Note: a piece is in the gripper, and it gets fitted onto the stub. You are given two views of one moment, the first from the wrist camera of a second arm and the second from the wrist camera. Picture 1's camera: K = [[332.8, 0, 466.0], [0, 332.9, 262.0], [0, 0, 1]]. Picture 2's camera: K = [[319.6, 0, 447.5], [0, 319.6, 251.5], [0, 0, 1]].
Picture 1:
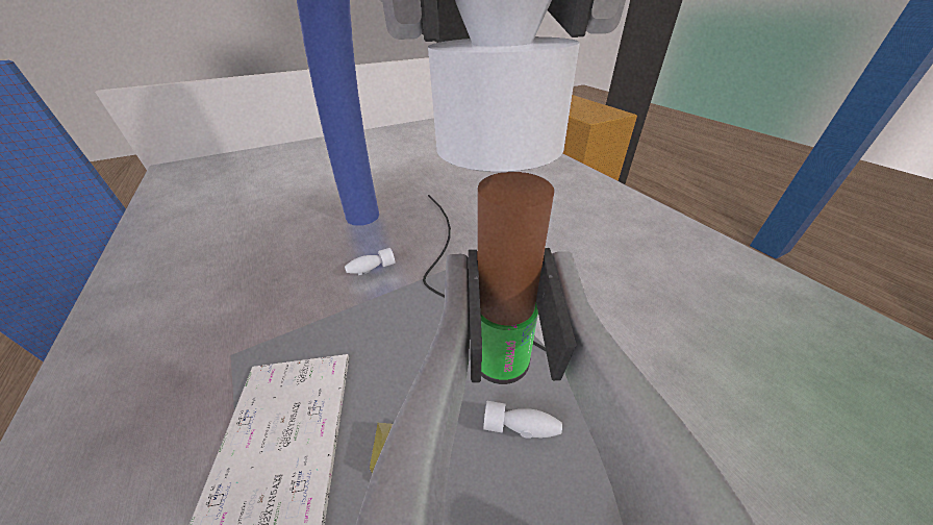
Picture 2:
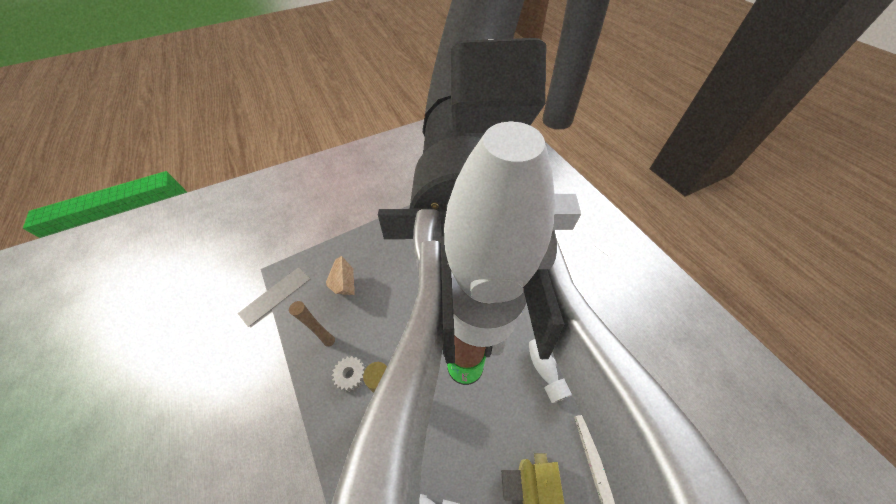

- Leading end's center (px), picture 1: [499, 147]
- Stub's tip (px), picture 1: [515, 188]
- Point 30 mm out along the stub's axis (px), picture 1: [529, 23]
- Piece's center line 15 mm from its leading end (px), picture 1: [501, 64]
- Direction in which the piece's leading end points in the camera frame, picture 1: [0.03, 0.79, 0.62]
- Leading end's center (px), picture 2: [480, 310]
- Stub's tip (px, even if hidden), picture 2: [468, 318]
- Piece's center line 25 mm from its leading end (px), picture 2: [487, 277]
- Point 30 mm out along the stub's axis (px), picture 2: [471, 278]
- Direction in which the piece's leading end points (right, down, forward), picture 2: [0.01, 0.54, 0.84]
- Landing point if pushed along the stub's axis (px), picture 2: [479, 320]
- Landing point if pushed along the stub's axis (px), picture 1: [497, 186]
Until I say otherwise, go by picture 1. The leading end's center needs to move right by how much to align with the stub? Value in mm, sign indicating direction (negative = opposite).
4
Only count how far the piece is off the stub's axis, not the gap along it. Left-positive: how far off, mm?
4 mm
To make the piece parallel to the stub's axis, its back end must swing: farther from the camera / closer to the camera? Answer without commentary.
Closer
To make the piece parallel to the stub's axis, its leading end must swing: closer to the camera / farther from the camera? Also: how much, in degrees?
2° farther
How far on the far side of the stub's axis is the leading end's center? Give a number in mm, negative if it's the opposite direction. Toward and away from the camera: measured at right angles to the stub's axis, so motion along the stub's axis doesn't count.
0
